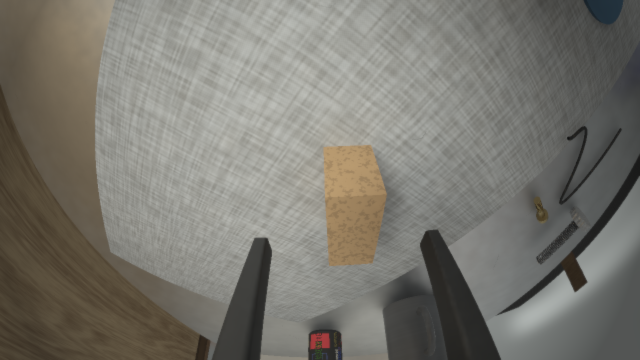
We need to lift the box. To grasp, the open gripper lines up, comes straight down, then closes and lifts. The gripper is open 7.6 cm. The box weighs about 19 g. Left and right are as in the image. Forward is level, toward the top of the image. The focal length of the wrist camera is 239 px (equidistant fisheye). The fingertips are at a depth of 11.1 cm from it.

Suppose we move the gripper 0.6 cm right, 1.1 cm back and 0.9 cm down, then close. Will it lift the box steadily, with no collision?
No

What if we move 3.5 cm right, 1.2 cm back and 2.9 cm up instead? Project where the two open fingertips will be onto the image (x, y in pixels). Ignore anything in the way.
(344, 310) and (486, 287)

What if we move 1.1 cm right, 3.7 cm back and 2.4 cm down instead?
(298, 247) and (410, 241)

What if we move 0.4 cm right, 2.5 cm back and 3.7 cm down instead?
(289, 220) and (402, 216)

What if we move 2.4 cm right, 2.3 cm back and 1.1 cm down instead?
(318, 253) and (439, 243)

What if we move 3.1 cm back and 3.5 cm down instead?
(283, 229) and (394, 224)

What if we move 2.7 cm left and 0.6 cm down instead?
(221, 232) and (369, 231)

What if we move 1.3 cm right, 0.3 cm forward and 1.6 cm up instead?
(294, 271) and (457, 257)

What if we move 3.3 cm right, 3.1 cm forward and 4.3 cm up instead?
(351, 306) and (543, 265)
